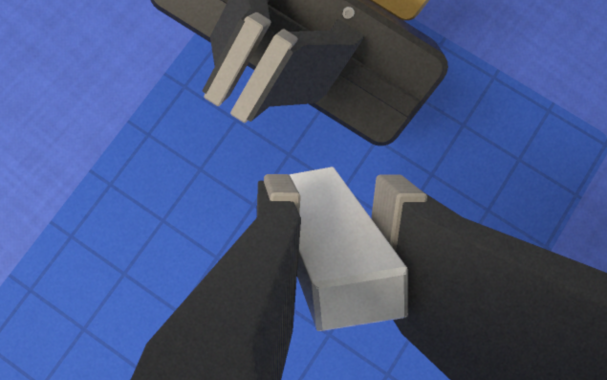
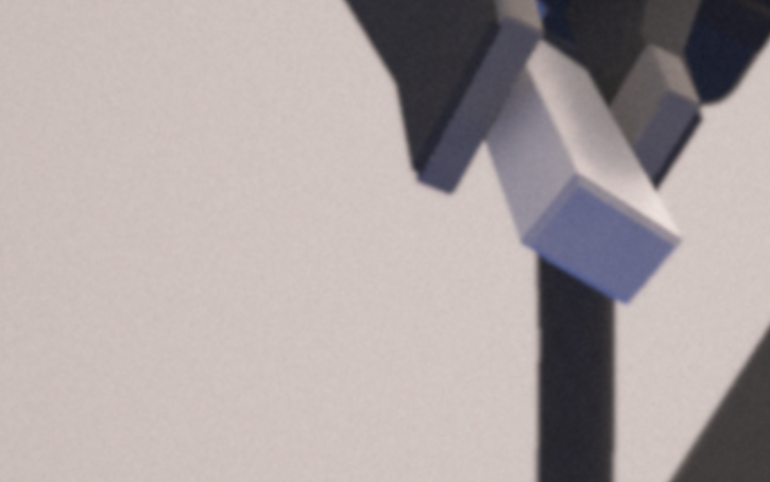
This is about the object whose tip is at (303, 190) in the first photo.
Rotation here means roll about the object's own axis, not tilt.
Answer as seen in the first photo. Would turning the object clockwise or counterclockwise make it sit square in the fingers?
clockwise

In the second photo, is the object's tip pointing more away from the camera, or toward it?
toward

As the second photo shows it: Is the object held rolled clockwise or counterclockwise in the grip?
clockwise

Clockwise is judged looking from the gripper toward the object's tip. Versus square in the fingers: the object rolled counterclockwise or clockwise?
counterclockwise

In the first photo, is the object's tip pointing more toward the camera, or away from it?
away
